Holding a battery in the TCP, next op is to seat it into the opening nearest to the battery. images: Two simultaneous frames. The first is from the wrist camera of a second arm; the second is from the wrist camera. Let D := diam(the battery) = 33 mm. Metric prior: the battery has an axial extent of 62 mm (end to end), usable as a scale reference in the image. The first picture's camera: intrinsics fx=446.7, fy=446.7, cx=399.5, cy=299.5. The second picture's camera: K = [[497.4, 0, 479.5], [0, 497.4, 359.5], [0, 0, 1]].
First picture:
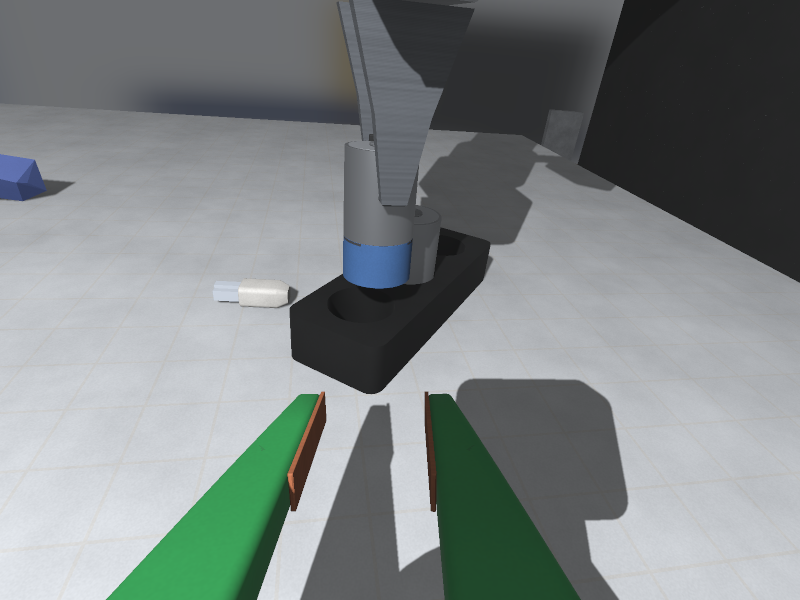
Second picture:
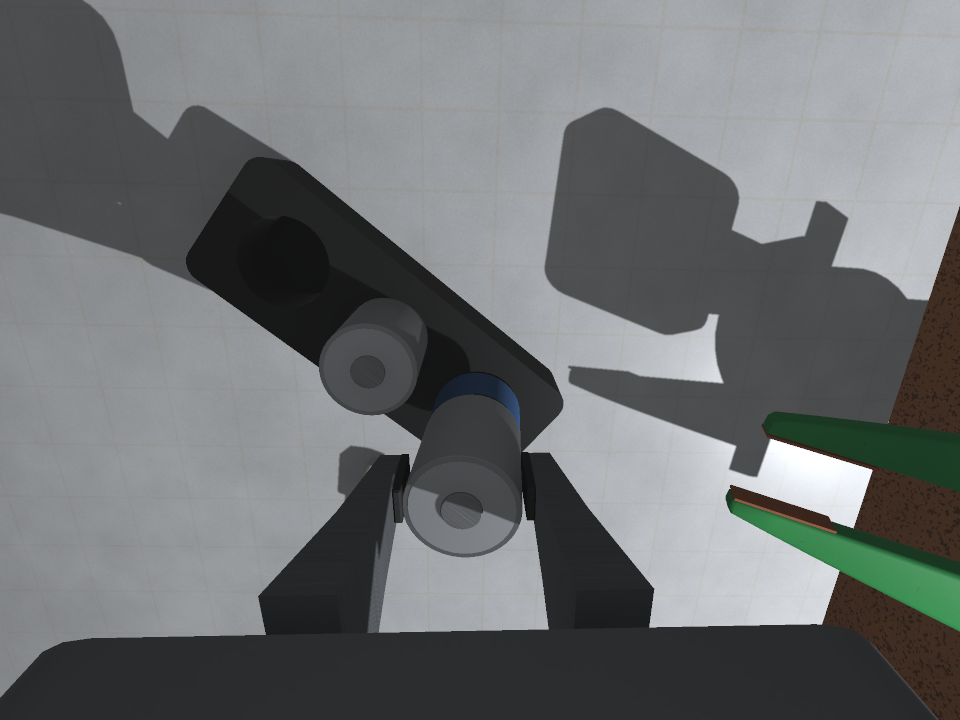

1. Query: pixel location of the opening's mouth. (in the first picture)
(361, 303)

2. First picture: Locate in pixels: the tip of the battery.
(376, 274)

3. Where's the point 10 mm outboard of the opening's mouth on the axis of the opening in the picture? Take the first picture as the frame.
(362, 286)

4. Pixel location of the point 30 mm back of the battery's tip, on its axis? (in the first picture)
(379, 215)

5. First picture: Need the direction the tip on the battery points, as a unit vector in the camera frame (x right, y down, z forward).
[-0.07, 0.89, 0.45]

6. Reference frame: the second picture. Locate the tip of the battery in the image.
(476, 412)

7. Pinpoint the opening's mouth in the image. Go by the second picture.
(477, 409)

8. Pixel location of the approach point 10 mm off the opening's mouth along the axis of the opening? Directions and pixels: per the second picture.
(477, 420)

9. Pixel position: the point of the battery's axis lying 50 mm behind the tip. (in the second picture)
(465, 486)

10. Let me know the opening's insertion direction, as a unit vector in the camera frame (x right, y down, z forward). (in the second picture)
[-0.01, -0.33, 0.94]

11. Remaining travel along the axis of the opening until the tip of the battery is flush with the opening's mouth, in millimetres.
17 mm

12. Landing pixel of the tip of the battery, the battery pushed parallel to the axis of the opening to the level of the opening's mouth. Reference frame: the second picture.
(476, 395)

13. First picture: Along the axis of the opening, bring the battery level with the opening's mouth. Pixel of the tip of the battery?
(374, 303)

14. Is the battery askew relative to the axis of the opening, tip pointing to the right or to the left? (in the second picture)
Right

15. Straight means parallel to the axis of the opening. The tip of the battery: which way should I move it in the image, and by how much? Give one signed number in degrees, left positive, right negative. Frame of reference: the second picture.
4.3°

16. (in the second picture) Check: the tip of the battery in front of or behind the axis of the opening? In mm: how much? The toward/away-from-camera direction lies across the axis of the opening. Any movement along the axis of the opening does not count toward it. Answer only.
In front, 7 mm

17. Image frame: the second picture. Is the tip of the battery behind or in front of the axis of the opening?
In front
